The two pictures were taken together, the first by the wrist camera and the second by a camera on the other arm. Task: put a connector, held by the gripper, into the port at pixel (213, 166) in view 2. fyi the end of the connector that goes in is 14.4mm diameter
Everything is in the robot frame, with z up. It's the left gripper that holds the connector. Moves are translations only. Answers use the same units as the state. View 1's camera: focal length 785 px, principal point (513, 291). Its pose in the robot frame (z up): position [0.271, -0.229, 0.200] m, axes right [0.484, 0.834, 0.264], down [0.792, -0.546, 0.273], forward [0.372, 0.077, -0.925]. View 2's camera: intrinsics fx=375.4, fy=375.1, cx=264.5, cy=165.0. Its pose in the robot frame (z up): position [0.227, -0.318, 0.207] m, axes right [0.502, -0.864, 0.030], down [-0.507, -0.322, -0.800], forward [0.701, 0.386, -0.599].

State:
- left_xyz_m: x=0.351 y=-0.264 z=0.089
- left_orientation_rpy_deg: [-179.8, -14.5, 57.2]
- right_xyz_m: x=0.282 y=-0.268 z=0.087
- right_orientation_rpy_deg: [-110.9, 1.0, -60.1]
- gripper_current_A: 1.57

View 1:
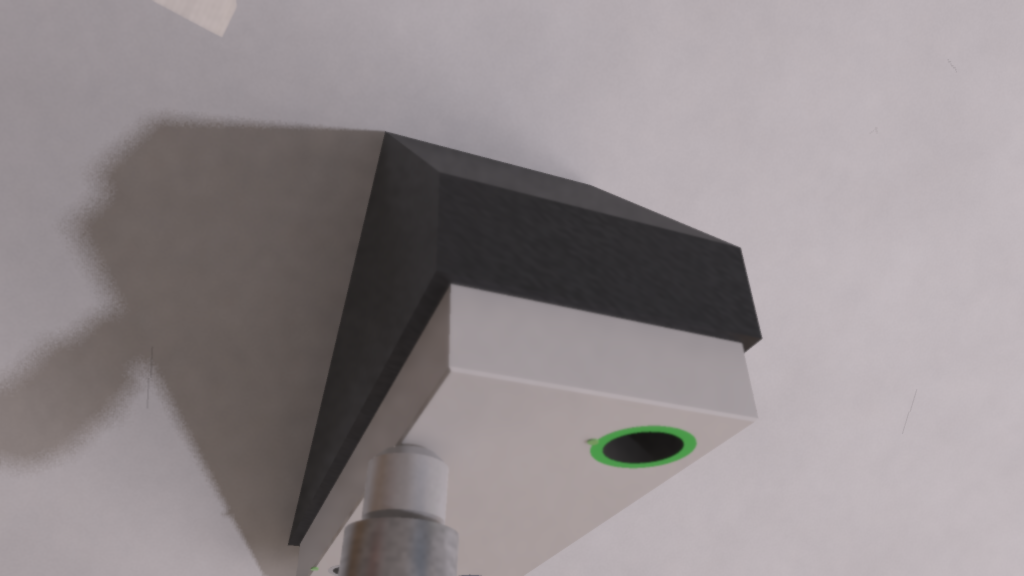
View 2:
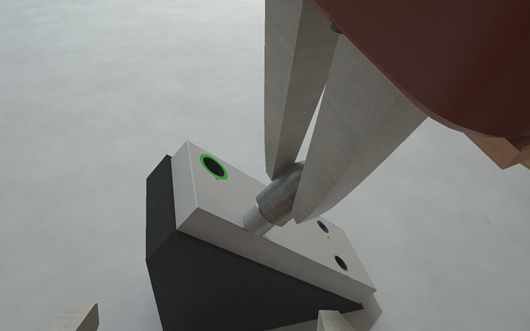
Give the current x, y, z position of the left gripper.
x=0.351 y=-0.264 z=0.089

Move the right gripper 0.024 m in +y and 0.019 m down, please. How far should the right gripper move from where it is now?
x=0.000 y=0.024 z=-0.019
